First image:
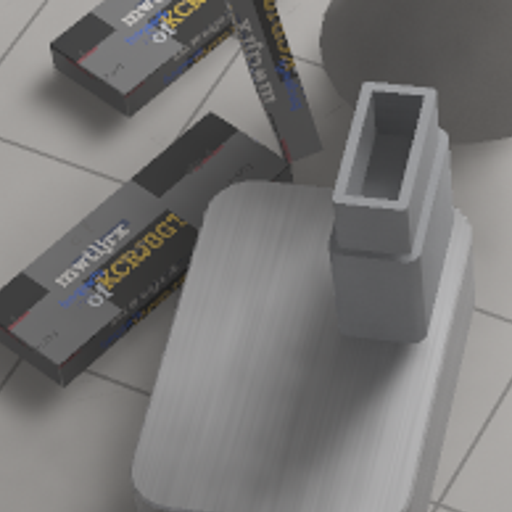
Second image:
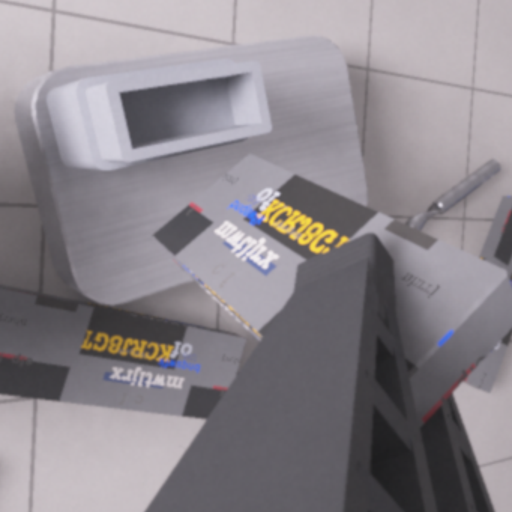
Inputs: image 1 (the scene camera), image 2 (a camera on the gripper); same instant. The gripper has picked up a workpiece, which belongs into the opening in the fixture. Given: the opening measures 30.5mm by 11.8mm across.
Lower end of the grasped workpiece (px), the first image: (289, 120)
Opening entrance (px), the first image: (384, 144)
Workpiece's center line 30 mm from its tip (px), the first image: (253, 14)
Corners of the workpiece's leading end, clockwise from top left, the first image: (258, 90), (290, 78), (321, 150), (288, 163)
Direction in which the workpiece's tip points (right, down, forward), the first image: [0.22, 0.61, 0.76]
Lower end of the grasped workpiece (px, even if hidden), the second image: (212, 207)
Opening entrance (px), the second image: (194, 108)
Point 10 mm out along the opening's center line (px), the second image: (214, 106)
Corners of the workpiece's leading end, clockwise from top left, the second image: (154, 234), (248, 155), (266, 181), (175, 259)
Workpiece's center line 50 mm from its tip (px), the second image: (329, 284)
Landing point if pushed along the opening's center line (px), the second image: (207, 206)
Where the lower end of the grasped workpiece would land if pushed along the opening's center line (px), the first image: (290, 128)
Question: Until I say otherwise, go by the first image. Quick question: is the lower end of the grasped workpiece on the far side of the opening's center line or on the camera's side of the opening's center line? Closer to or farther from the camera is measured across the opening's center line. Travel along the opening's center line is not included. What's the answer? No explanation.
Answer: Far side
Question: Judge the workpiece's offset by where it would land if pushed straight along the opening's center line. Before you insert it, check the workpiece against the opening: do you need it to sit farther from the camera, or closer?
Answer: Closer
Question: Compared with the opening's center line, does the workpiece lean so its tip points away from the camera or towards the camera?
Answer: Towards
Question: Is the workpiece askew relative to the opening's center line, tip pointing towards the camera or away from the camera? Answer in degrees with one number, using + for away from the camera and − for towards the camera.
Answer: -7
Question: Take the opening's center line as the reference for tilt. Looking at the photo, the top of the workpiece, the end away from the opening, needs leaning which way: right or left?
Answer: right
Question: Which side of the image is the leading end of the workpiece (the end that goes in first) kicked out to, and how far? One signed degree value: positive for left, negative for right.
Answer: -9°
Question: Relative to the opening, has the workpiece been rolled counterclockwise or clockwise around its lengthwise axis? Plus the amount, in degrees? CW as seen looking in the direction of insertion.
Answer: Counterclockwise, 28 deg
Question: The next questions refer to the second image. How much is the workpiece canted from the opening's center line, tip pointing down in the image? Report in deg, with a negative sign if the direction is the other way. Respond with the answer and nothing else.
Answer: -11
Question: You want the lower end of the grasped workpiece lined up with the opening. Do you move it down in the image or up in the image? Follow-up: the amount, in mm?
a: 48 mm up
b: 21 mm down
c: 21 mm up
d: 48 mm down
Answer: c
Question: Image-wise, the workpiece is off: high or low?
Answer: Low
